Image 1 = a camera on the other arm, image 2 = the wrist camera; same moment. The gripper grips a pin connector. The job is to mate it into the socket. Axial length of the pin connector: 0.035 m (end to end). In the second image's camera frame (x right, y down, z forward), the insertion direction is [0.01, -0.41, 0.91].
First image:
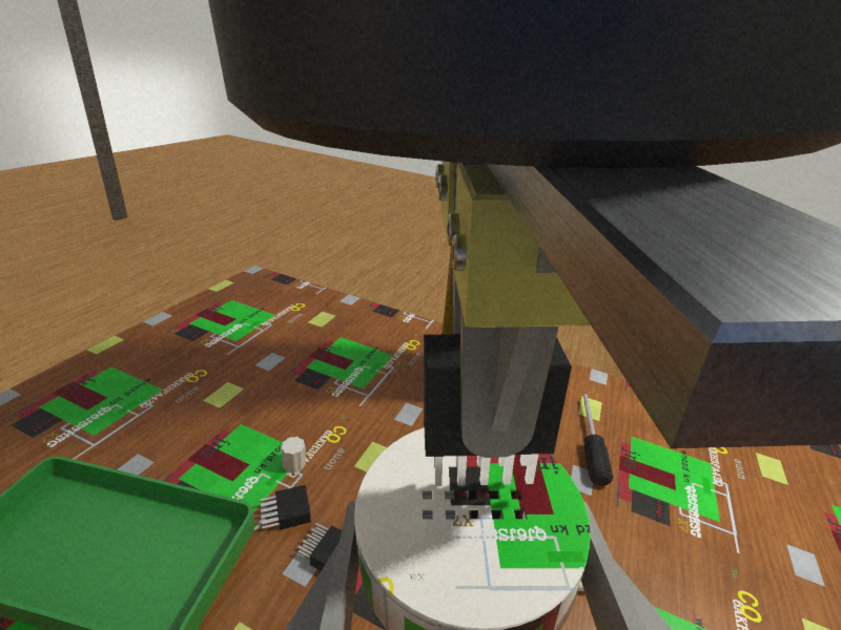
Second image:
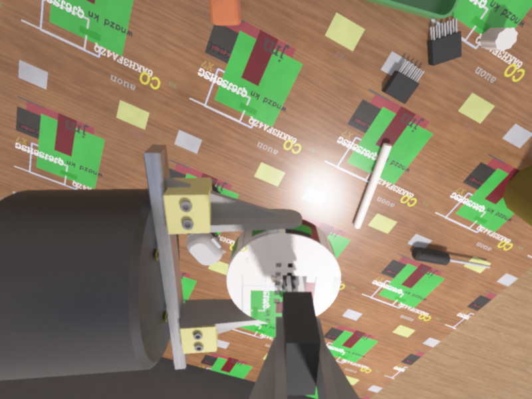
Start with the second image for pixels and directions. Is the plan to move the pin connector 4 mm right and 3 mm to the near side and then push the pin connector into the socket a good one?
Not yet. That move goes the wrong way. Shift the pin connector 4 mm left and 3 mm to the near side. Then push it straight in.
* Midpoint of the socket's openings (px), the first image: [472, 503]
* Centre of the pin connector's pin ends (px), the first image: [482, 473]
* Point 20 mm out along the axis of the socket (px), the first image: [478, 439]
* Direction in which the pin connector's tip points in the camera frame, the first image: [0.00, 0.86, 0.51]
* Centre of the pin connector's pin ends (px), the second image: [293, 295]
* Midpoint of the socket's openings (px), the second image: [283, 284]
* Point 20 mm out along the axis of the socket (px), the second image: [285, 319]
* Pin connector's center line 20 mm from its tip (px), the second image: [297, 333]
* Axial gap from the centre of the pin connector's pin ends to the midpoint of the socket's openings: 5 mm
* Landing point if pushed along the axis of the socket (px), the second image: [292, 288]
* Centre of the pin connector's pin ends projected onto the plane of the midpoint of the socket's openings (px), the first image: [480, 486]
